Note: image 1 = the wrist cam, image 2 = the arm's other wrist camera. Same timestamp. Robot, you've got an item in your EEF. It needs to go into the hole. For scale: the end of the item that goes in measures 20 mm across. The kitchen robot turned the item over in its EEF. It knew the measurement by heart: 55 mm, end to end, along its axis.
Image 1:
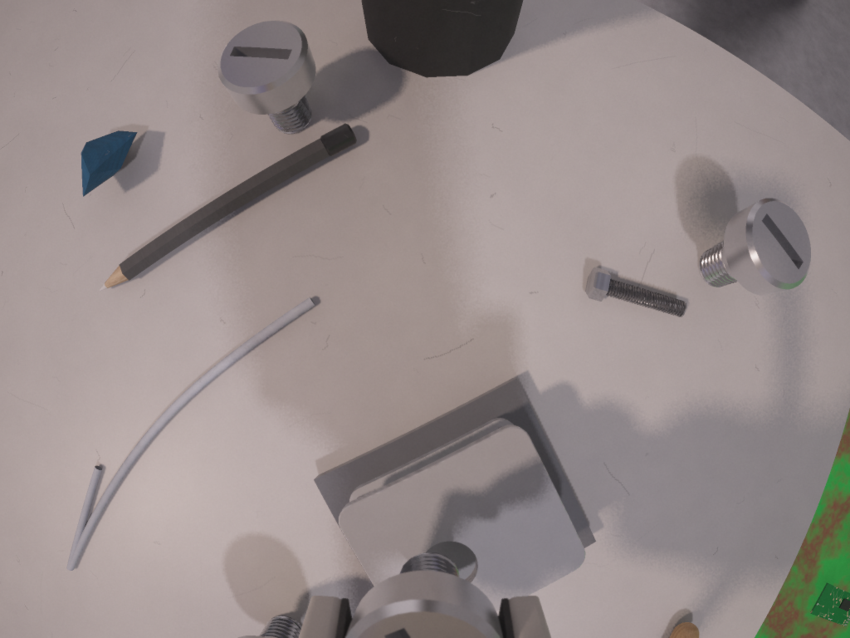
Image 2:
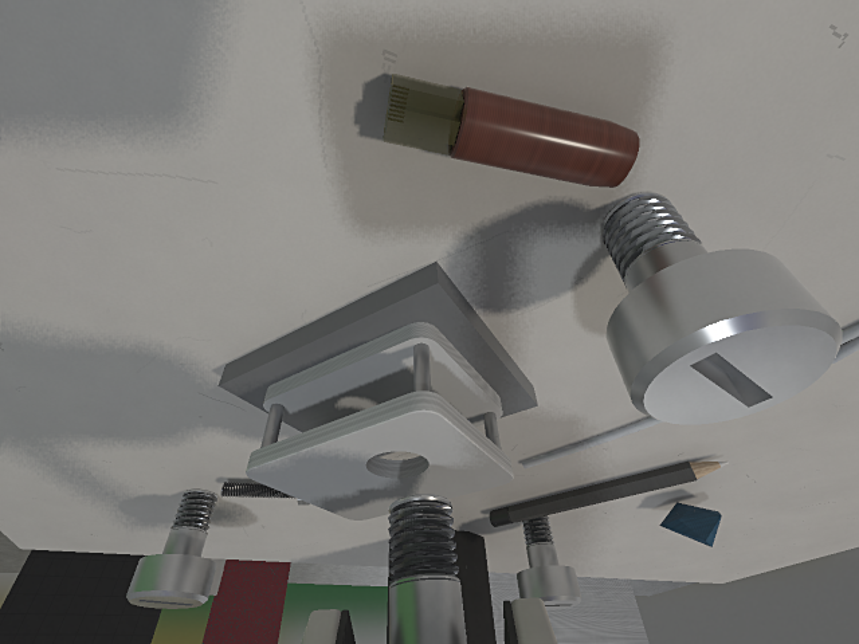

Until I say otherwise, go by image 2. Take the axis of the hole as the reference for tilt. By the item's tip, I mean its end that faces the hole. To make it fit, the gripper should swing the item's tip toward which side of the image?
Right
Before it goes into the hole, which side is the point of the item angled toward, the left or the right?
It's angled toward the left.
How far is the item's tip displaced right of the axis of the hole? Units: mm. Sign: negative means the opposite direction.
7
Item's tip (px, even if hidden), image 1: (429, 577)
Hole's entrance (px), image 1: (449, 567)
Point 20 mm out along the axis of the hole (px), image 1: (452, 591)
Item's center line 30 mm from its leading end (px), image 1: (426, 621)
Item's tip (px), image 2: (420, 505)
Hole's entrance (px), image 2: (397, 465)
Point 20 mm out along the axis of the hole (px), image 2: (396, 531)
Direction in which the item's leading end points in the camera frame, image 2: [-0.07, -0.73, 0.67]
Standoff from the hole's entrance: 12 mm
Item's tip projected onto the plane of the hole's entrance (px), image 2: (419, 466)
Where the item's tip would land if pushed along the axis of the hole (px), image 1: (429, 563)
